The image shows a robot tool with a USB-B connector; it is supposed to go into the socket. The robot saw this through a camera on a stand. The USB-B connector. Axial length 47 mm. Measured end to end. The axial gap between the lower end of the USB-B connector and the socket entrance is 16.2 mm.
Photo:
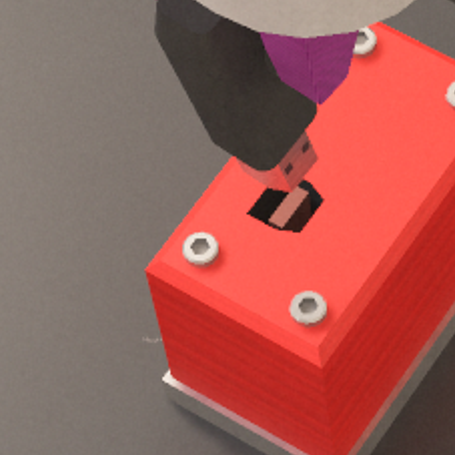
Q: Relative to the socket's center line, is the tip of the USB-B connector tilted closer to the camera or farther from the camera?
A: Farther

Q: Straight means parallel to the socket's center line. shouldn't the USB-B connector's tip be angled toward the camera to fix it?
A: yes

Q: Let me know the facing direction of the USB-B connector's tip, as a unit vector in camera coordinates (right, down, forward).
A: [0.13, 0.39, 0.91]

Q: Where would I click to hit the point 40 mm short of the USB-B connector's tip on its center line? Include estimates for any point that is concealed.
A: [214, 19]

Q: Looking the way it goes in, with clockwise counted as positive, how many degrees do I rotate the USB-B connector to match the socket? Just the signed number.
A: -5

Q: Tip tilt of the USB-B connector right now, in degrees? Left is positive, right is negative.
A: -8°

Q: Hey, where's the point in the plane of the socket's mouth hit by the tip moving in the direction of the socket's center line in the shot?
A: [292, 224]

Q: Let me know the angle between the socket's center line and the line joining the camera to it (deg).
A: 31°

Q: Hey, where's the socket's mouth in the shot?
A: [288, 203]

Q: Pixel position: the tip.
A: [283, 162]

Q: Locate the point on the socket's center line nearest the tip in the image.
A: [278, 140]
